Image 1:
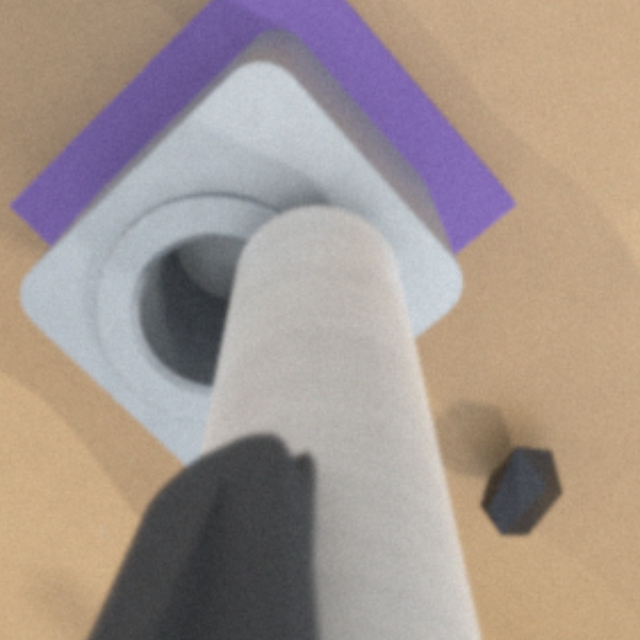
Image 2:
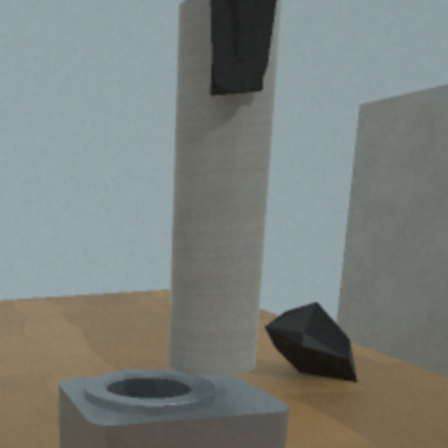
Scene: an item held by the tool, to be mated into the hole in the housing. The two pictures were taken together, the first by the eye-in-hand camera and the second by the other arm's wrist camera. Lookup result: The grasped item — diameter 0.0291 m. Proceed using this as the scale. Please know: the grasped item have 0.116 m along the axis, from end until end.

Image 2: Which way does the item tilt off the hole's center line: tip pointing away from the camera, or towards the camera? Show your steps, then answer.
If it were straight, the item would be seen about 75° from end-on
It's seen about 73° from end-on
Its back end leans 75 - 73 = 2° towards the camera, so its tip points away from the camera
=> Away
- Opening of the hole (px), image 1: (216, 318)
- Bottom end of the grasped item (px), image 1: (317, 285)
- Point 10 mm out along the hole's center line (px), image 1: (210, 337)
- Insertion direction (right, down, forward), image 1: [0.05, -0.40, 0.92]
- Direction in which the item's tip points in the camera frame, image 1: [0.04, -0.43, 0.90]
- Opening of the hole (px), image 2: (148, 385)
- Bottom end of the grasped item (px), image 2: (210, 364)
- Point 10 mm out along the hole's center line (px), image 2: (148, 359)
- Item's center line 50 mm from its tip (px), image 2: (217, 221)
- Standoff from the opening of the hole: 7.9 mm
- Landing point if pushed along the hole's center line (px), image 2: (209, 385)
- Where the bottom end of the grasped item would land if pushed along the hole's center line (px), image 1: (317, 271)
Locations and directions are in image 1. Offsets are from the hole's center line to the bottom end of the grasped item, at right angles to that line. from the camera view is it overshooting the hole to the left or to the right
to the right
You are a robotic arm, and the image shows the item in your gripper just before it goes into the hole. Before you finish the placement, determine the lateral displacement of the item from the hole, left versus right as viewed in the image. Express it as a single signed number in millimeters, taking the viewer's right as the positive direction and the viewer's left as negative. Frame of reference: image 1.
+17.3 mm
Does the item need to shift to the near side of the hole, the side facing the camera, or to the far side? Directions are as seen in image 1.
far
